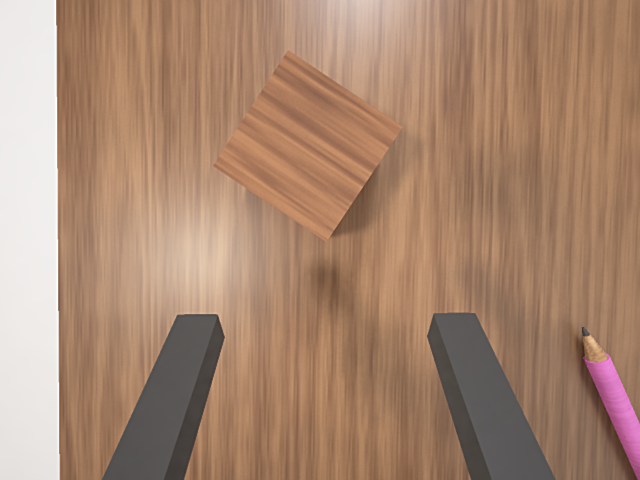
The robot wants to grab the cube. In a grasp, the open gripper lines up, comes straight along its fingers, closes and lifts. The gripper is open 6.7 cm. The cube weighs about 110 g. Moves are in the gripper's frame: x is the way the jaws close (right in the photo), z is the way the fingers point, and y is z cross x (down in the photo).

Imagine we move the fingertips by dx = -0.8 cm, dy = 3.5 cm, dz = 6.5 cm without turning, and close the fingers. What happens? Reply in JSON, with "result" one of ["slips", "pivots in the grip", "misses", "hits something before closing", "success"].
{"result": "misses"}

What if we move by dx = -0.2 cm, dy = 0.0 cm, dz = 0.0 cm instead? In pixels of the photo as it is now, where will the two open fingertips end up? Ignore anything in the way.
(217, 322) and (423, 321)

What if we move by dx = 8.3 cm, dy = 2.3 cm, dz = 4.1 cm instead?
(431, 284) and (577, 283)
